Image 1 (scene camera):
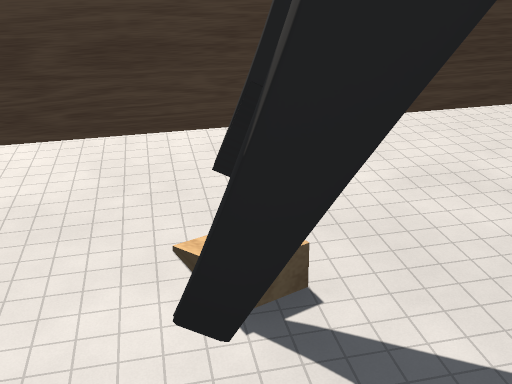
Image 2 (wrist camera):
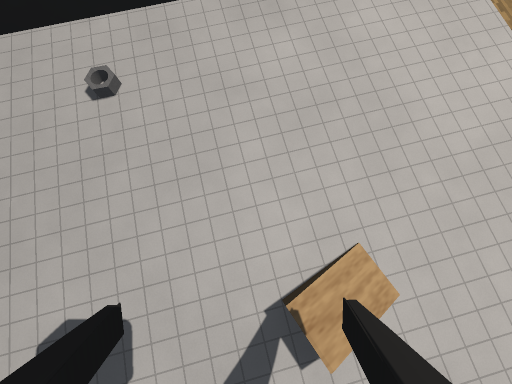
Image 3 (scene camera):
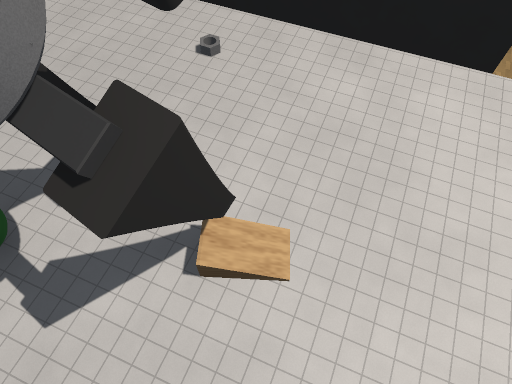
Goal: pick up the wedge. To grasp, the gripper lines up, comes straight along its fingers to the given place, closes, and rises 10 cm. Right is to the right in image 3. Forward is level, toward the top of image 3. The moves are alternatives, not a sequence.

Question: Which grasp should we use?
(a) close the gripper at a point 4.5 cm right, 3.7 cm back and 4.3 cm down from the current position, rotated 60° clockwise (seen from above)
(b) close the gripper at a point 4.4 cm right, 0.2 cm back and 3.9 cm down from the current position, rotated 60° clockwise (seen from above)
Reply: (a)

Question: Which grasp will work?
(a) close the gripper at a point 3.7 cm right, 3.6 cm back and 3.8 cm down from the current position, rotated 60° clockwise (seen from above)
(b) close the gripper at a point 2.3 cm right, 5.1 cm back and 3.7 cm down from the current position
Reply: (a)

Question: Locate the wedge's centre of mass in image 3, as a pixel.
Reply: [235, 248]

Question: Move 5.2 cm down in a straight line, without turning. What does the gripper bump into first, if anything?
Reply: The wedge

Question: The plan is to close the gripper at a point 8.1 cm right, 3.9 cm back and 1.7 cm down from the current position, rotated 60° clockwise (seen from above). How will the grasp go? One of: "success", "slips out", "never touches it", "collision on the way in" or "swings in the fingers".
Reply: never touches it

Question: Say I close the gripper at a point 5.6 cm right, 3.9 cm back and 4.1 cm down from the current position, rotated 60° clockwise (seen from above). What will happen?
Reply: It's held firmly, and lifts cleanly.

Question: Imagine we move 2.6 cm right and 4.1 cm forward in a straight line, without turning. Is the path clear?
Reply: Yes.

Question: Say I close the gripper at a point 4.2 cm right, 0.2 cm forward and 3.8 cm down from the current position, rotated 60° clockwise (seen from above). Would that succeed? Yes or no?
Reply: No

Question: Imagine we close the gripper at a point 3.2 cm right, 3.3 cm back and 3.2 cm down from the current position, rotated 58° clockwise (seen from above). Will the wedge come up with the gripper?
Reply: Yes

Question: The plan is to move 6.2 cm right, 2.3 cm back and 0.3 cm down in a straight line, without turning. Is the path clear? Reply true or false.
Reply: true
